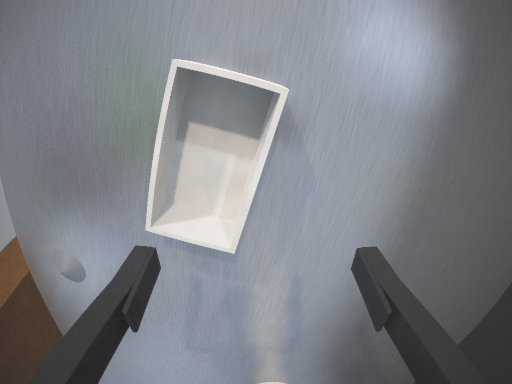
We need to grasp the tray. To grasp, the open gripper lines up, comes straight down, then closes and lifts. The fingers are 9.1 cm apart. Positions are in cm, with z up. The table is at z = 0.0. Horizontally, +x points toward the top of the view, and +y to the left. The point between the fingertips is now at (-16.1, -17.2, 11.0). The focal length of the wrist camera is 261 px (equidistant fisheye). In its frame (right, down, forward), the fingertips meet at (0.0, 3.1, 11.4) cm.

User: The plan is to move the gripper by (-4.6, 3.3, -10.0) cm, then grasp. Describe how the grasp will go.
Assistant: It slips out as the fingers close.

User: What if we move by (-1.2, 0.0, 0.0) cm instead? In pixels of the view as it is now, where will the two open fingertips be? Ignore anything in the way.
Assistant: (164, 276) and (348, 276)

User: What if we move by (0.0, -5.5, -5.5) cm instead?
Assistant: (270, 201) and (398, 201)

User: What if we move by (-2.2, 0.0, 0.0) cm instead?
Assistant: (168, 289) and (344, 289)

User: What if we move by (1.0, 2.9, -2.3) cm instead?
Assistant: (119, 214) and (288, 217)
